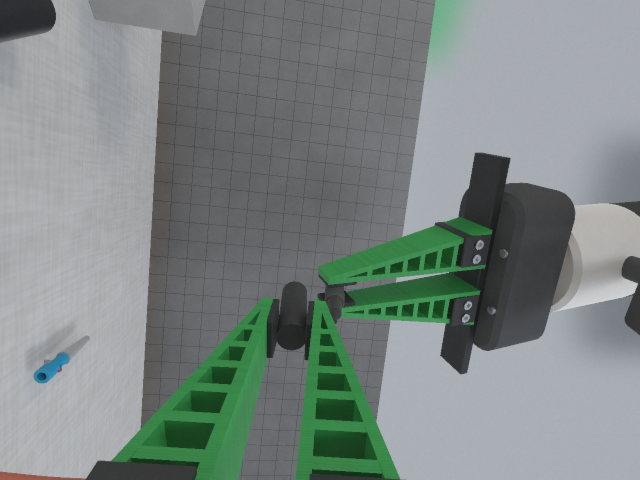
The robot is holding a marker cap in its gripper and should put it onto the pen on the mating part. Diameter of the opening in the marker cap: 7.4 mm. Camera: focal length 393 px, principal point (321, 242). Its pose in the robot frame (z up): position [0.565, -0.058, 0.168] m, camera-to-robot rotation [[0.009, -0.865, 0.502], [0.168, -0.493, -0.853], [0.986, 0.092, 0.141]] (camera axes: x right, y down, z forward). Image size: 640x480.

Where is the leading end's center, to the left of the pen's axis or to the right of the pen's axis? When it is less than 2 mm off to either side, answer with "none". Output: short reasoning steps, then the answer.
Leading end at (294, 292), pen at (334, 322)
Gap along the axis ≈ 2.7 mm
Pushed straight on, it lands at (295, 289)
Its miss has a component of 42.1 px to the left
Scale that way ≈ 2.37 px/mm
Offset = 42.1 / 2.37 = 17.8 mm
Answer: left
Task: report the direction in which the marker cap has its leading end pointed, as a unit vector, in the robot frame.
[0.77, -0.64, 0.07]
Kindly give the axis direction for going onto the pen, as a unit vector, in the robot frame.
[0.77, -0.63, 0.13]
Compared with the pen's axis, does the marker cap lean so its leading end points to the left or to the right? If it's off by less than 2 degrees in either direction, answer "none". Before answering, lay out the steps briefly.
Leading end at (294, 292)
30 mm back along its center line: (291, 333)
If it were straight, that would be at (286, 333)
The difference has a component of 5.6 px to the right
At about 2.96 px/mm, that's 5.6 / 2.96 = 1.9 mm
Its rear end leans asin(1.9 / 30) = 4° that way, so its leading end points to the left
Answer: left
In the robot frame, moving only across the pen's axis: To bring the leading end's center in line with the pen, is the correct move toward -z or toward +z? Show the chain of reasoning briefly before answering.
Move to the right ≈ 17.7 mm, along [-0.07, 0.12, 0.99]
Move away from the viewer ≈ 13.7 mm, along [-0.64, -0.77, 0.05]
z: 17.7 × 0.99 + 13.7 × 0.05 = 18.2 mm
Answer: +z
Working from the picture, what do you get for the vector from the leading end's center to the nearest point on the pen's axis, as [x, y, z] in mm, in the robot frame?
[-10.1, -8.4, 18.2]
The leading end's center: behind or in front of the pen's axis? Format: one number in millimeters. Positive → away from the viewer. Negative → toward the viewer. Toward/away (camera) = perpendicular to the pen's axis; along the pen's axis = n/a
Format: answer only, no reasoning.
-13.7
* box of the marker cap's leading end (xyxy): [282, 281, 307, 303]
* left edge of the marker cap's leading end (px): (282, 291)
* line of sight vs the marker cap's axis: 27 degrees
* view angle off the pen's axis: 31 degrees
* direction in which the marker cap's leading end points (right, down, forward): [-0.03, -0.34, 0.94]
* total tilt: 4 degrees
